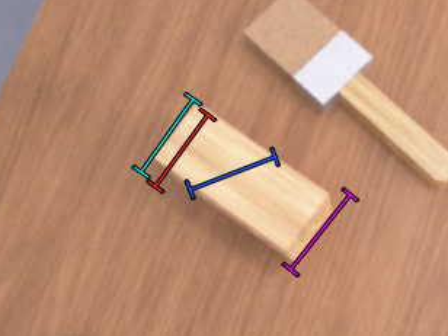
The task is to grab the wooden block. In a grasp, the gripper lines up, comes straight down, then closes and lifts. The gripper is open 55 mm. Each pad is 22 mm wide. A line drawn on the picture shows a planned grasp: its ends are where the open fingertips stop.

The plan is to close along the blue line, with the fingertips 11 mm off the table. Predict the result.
A finger hits the wooden block on the way in.
